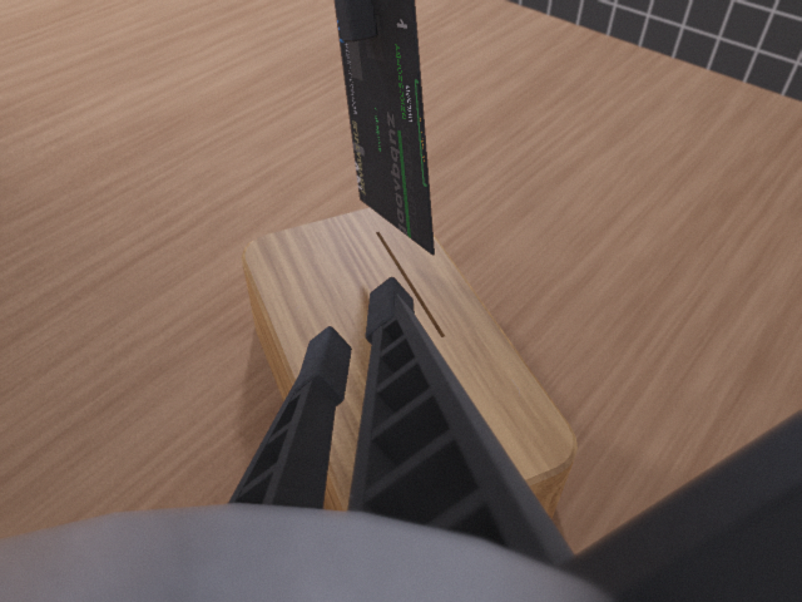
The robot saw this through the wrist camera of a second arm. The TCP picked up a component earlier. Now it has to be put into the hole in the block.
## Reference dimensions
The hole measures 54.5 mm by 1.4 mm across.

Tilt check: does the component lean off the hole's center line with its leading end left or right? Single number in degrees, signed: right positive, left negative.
+6.7

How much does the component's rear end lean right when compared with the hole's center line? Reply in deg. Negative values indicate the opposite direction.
-6.7

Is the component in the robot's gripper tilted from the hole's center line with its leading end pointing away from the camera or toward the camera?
Toward

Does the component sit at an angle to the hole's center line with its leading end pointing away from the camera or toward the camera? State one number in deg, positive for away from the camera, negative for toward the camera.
-17.6

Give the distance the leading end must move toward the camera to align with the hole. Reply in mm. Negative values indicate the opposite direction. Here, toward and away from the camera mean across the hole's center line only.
-2.5

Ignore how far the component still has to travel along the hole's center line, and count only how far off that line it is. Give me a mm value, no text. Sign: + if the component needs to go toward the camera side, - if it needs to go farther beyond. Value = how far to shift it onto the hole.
-2.5

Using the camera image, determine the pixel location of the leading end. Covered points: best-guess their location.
(393, 225)

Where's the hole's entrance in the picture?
(407, 280)

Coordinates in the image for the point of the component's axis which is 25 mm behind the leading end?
(385, 145)

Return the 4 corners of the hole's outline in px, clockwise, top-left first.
(376, 233), (379, 232), (444, 334), (440, 335)

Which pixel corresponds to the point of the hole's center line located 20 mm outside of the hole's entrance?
(409, 236)

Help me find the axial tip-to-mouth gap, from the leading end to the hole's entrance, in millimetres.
26.5 mm

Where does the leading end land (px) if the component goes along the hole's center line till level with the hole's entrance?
(392, 285)

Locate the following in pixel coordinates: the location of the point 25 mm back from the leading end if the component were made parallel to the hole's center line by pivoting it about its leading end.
(394, 157)
